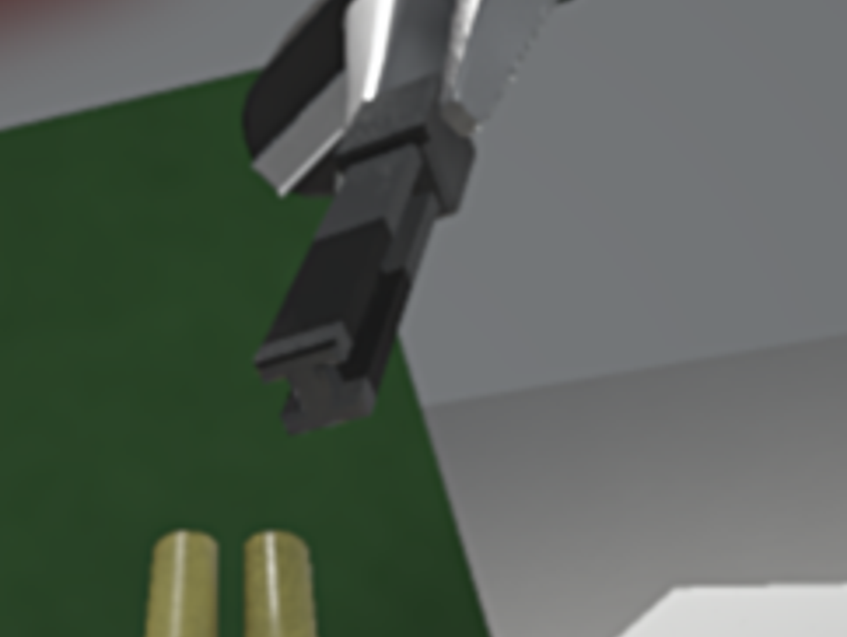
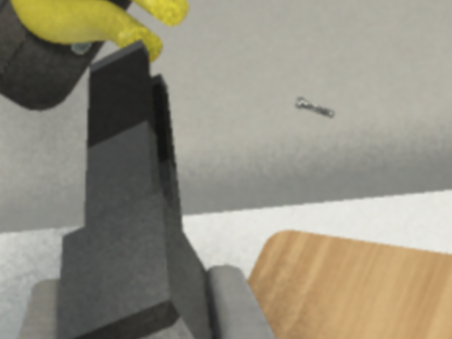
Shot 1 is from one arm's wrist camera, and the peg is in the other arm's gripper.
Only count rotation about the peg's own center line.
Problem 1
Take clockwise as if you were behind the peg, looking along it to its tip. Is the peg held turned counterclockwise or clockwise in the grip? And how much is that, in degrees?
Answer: 23° counterclockwise
